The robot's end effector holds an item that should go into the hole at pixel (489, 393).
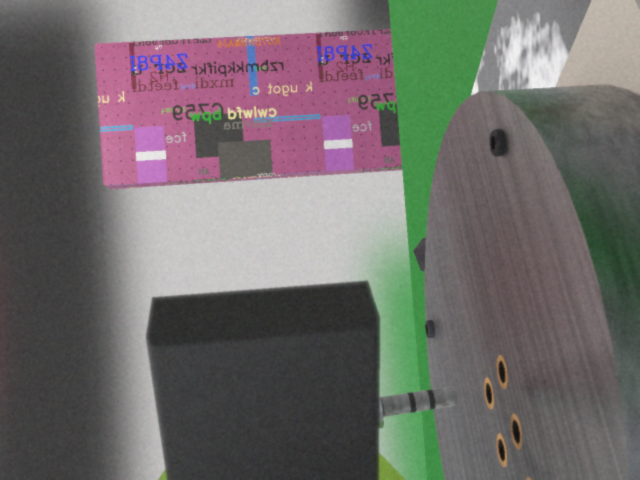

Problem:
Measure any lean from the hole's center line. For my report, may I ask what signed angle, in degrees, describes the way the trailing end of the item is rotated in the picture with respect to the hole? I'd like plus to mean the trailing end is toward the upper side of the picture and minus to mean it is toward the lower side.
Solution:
-3°

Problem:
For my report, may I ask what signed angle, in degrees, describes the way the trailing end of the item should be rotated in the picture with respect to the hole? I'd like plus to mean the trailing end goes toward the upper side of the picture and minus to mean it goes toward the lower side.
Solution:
+3°

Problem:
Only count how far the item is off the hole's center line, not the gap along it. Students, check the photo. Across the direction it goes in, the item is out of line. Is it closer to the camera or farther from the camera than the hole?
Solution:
Closer
